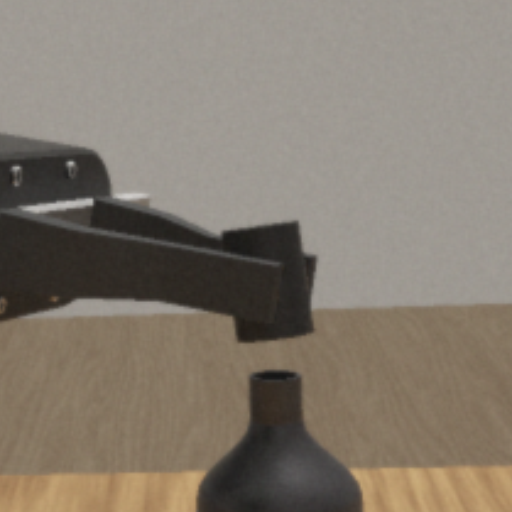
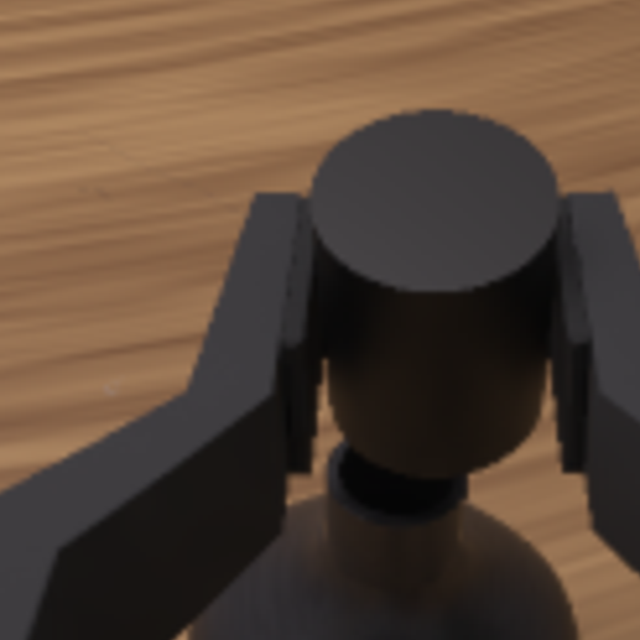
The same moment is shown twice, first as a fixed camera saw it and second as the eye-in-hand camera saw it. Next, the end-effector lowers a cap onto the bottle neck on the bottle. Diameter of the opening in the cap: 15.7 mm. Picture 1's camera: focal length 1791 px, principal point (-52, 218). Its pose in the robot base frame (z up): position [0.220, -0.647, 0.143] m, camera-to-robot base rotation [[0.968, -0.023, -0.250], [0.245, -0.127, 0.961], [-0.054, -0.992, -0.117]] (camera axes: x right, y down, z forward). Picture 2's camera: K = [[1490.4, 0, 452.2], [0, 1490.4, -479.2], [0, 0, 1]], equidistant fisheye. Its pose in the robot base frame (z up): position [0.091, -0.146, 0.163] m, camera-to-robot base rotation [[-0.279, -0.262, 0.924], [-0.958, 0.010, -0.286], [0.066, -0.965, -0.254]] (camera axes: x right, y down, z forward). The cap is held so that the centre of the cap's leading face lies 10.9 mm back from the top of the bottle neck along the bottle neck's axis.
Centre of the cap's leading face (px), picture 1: (275, 337)
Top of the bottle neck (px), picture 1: (274, 375)
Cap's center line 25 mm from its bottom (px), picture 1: (261, 242)
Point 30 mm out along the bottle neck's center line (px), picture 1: (271, 262)
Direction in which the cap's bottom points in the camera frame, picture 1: [0.14, 0.99, -0.01]
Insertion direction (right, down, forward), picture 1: [0.05, 0.99, 0.12]
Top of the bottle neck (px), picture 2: (397, 471)
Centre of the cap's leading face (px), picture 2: (436, 391)
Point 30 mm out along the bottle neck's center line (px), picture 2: (413, 261)
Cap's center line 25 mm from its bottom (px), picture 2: (434, 229)
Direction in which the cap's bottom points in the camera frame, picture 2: [0.00, 0.92, 0.39]
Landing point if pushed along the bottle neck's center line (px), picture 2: (429, 460)
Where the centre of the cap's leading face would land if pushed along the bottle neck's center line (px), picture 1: (276, 378)
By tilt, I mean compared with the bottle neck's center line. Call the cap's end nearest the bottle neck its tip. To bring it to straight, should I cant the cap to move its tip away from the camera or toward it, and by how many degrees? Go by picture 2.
Tip toward the camera, 8°
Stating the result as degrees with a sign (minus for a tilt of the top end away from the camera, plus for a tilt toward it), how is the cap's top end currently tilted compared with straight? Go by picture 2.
+8°
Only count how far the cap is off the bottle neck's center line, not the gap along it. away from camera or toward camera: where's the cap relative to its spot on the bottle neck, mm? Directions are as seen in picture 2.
away from camera, 1.8 mm
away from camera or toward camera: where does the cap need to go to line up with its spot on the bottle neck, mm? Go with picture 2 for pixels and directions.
toward camera, 1.8 mm
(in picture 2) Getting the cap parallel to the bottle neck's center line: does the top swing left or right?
Right
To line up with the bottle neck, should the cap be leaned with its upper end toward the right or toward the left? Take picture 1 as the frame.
Its upper end should be leaned toward the right.
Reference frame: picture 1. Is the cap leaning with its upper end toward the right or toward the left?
Its upper end is leaning toward the left.
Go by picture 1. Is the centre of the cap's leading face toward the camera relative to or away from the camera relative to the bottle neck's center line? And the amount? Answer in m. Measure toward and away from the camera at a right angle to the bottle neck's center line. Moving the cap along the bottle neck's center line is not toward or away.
Toward, 0.0035 m
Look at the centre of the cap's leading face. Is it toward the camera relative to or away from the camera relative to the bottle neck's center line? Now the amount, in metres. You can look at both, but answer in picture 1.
Toward, 0.0035 m
